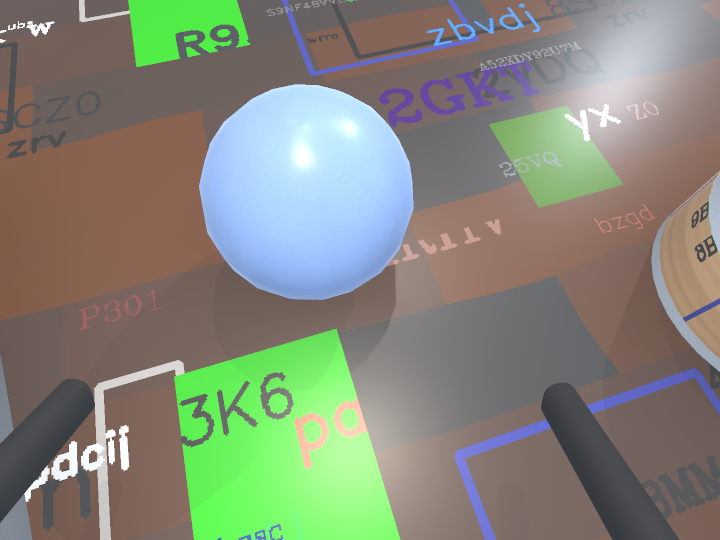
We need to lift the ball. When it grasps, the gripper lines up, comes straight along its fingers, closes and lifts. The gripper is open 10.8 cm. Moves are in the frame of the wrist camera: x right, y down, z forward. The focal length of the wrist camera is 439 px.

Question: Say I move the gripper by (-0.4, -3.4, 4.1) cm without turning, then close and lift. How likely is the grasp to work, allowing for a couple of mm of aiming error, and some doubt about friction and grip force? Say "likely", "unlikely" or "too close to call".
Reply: too close to call

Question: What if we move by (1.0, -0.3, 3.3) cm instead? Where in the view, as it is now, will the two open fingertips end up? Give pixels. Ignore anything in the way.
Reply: (190, 354) and (529, 356)

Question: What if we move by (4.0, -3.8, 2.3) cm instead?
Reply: (276, 243) and (641, 246)

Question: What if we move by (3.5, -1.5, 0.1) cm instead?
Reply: (241, 332) and (682, 335)
